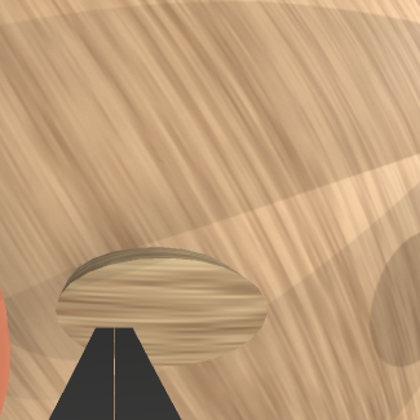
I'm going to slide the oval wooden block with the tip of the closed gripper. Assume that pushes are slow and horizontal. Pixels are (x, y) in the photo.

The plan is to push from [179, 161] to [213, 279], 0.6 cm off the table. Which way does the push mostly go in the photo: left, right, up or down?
down

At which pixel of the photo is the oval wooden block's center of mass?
[160, 303]

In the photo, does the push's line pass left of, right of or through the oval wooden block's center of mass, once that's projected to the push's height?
Right of it

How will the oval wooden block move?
It slides, and turns clockwise by about 35° (seen from above).
